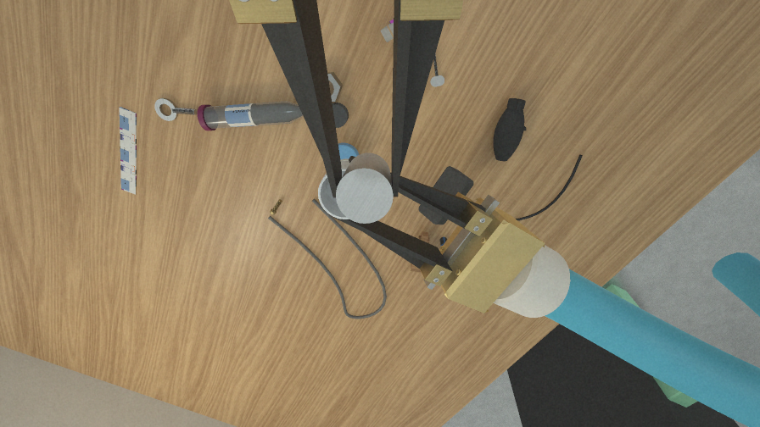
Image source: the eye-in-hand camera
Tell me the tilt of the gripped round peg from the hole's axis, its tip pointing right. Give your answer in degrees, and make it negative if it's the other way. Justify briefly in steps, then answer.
Tip at (368, 174)
50 mm back along its center line: (364, 194)
If it were straight, that would be at (366, 197)
The difference has a component of 2.6 px left
At about 1.93 px/mm, that's 2.6 / 1.93 = 1.3 mm
Its back end leans asin(1.3 / 50) = 1° that way, so its tip points right
Final answer: 1
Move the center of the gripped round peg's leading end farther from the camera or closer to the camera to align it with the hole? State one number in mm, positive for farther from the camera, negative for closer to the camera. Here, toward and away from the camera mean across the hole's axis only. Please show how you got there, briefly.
Tip at (368, 174), hole at (344, 194)
Gap along the axis ≈ 0.7 mm
Pushed straight in, it lands at (368, 174)
Its miss has a component of 24.7 px closer to the camera
Scale that way ≈ 1.44 px/mm
Offset = 24.7 / 1.44 = 17.2 mm
Final answer: 17.2
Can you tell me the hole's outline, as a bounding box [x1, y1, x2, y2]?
[320, 171, 368, 217]
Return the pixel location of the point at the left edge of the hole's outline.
(320, 190)
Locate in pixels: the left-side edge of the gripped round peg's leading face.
(347, 170)
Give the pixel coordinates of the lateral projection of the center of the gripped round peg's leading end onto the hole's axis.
(344, 195)
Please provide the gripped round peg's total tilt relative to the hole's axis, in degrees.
2°
